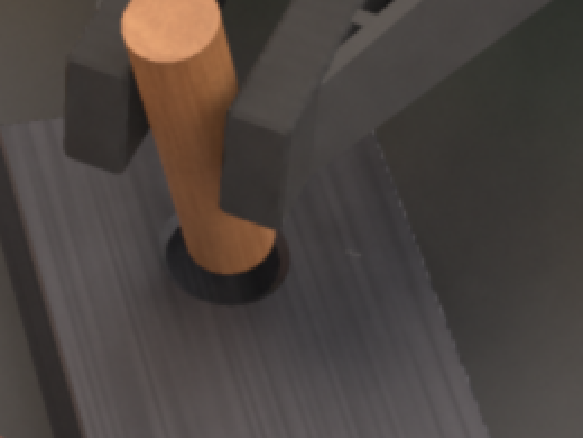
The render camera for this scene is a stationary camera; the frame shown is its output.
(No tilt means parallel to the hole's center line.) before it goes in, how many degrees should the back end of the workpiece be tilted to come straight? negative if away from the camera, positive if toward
-10°
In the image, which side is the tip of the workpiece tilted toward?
Right
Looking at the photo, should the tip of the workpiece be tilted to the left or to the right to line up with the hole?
To the left.
